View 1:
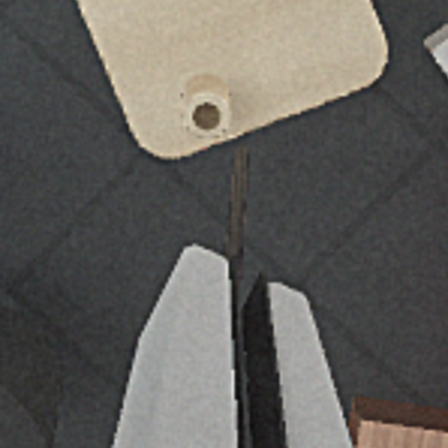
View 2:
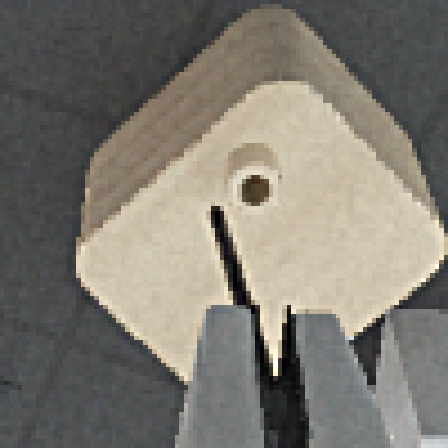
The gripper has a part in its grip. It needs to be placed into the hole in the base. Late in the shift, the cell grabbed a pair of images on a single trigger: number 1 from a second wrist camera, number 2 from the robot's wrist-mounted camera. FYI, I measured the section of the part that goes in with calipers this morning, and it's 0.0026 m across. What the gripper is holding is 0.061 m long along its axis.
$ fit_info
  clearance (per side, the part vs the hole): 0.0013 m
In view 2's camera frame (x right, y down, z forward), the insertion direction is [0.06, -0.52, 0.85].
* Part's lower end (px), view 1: (242, 146)
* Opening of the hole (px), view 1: (206, 116)
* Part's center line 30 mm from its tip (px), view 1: (234, 236)
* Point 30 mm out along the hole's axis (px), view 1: (210, 204)
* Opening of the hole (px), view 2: (255, 190)
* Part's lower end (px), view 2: (213, 204)
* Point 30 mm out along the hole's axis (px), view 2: (264, 275)
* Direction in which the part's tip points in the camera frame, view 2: [-0.04, -0.52, 0.85]
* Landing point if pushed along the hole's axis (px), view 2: (212, 189)
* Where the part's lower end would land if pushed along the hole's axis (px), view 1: (240, 130)

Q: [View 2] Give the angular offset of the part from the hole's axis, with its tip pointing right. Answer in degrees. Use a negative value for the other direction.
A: -6

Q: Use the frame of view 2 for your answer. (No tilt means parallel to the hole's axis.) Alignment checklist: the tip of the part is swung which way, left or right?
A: left

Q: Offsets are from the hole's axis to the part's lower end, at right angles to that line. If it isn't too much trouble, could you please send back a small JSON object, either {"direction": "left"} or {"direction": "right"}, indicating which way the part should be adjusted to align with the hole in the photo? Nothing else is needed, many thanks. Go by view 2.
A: {"direction": "right"}

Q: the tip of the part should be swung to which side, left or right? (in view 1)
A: left
